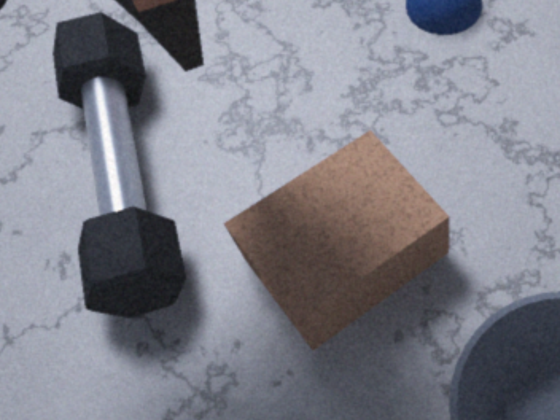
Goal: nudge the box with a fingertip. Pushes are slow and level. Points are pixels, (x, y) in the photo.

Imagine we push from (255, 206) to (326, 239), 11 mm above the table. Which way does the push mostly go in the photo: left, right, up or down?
right

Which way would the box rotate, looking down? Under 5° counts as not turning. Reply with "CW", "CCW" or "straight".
straight
